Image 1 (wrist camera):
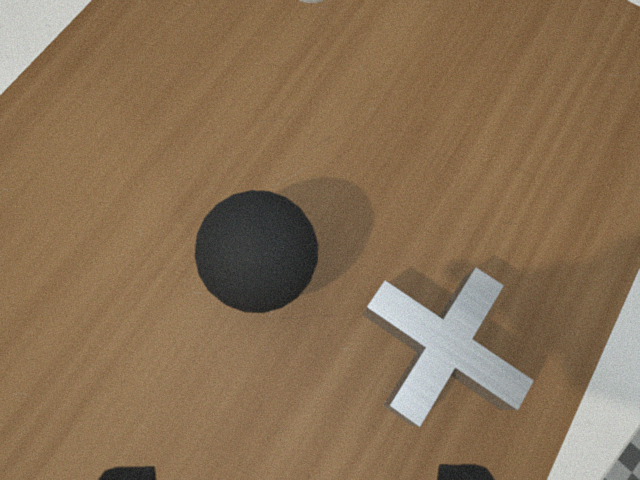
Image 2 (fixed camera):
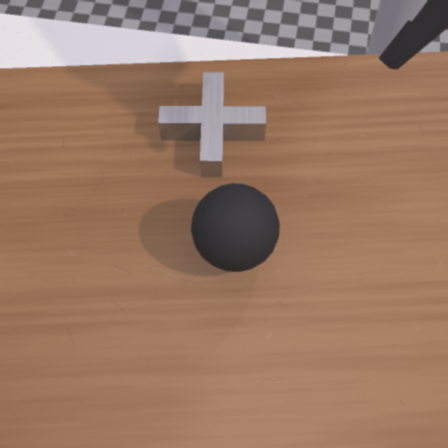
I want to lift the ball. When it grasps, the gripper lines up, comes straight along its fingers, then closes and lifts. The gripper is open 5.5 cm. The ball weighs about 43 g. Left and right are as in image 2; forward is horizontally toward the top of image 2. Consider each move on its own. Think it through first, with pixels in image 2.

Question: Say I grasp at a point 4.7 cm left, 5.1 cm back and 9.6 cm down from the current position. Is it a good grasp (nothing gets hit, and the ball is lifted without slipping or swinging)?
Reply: Open fingertips: (217, 181) and (272, 249)
Their height above the table: 3.0 cm
Way in: clear.
The fingers overlap it by 1.7 cm from their tips.
Width at the pads: 4.7 cm
Once gripped, the pads press on it about 20° from head-on.
Weight: about 43 g
Center of mass: (235, 227)
The pads can hold that.
Answer: Yes

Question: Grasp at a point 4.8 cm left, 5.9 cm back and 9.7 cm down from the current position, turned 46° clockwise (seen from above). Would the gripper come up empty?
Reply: Open fingertips: (233, 269) and (251, 186)
Their height above the table: 3.0 cm
Way in: clear.
The fingers overlap it by 2.0 cm from their tips.
Width at the pads: 4.8 cm
Once gripped, the pads press on it about 15° from head-on.
Weight: about 43 g
Center of mass: (235, 227)
The pads can hold that.
Answer: No.
